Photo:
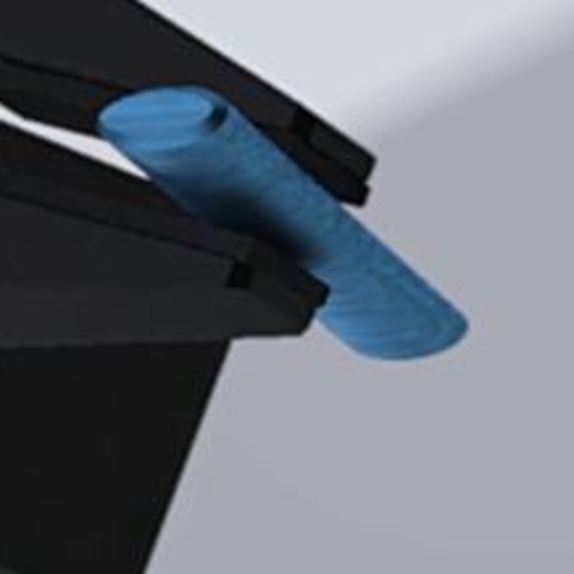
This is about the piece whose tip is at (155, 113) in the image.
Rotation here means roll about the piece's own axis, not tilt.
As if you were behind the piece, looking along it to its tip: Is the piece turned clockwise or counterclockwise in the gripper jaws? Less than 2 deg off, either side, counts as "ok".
Clockwise

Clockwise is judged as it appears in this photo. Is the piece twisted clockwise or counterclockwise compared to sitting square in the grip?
Counterclockwise
